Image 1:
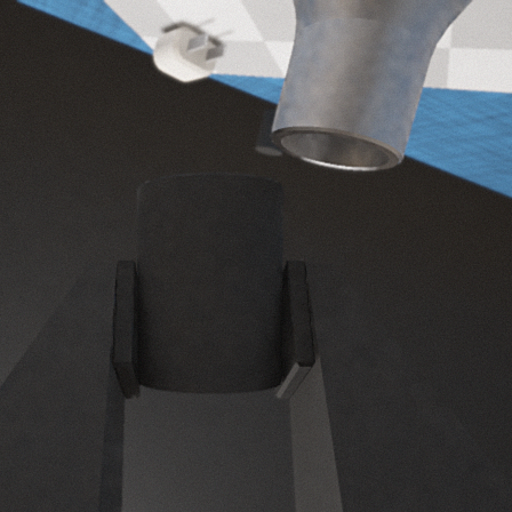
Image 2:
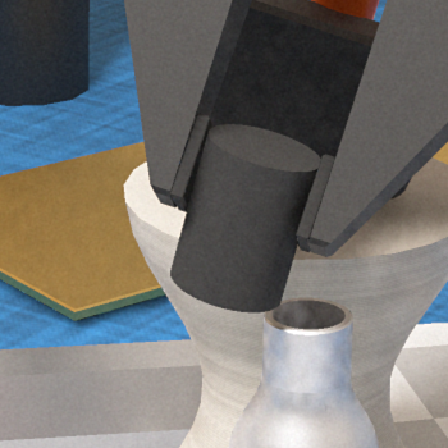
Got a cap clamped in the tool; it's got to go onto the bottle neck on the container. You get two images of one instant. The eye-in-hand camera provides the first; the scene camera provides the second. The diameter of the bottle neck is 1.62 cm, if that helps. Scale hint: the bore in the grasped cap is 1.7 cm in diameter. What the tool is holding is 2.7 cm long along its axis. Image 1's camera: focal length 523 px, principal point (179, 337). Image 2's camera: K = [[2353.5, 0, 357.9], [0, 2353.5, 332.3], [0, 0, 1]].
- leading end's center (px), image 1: (209, 189)
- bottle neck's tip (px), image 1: (333, 151)
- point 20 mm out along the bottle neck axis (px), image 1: (292, 307)
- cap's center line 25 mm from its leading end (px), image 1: (209, 366)
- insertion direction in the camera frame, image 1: [0.23, -0.96, -0.14]
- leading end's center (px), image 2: (225, 287)
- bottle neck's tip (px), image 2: (308, 314)
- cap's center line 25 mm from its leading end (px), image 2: (262, 158)
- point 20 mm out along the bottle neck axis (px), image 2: (312, 211)
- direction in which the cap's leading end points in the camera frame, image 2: [-0.28, 0.89, 0.37]
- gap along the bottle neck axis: 7 mm
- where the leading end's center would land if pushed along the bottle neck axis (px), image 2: (224, 323)
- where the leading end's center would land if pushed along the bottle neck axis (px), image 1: (221, 139)
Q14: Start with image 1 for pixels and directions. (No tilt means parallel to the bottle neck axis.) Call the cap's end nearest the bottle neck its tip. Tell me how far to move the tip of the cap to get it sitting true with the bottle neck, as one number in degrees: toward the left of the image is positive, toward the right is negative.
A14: -14°
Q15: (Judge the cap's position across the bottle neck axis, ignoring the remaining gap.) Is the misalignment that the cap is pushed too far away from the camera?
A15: Yes
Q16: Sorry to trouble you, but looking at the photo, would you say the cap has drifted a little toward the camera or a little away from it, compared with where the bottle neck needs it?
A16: away
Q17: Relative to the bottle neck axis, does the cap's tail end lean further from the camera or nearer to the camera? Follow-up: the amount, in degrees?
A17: nearer, 2 deg
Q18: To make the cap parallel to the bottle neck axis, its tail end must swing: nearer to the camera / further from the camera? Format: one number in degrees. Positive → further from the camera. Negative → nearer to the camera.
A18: 2
